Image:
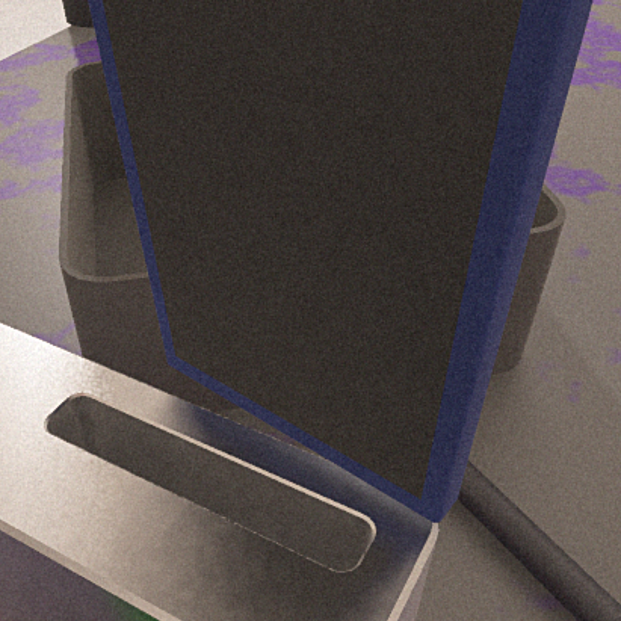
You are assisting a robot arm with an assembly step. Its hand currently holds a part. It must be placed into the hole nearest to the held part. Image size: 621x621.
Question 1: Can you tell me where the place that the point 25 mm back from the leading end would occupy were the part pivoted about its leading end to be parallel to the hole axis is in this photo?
[303, 322]
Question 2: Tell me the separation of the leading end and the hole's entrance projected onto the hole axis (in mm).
4
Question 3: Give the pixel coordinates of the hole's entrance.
[197, 471]
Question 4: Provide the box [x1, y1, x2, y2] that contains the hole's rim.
[39, 390, 379, 575]
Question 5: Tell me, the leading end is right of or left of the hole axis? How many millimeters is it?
19 mm right
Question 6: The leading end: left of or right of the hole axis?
right
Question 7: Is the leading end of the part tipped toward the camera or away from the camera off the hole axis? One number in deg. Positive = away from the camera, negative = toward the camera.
+5
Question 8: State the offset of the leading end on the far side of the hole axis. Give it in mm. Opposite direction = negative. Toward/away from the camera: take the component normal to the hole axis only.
+8
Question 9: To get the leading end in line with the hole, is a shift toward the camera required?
yes
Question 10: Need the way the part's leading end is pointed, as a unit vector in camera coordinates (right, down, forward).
[0.07, 0.65, 0.75]
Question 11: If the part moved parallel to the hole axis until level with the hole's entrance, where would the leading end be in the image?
[299, 437]
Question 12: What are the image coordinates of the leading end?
[299, 424]
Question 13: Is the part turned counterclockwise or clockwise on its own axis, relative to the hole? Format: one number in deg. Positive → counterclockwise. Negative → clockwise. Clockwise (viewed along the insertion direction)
-9
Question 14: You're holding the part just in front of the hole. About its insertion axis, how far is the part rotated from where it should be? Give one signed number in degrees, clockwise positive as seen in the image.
+9°
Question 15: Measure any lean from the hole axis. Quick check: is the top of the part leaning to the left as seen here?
Yes.
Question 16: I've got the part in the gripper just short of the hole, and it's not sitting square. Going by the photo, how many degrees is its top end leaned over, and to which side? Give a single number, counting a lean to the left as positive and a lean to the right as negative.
3°
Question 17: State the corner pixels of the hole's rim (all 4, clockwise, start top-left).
[39, 426], [78, 390], [379, 523], [349, 575]
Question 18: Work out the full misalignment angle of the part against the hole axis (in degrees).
6
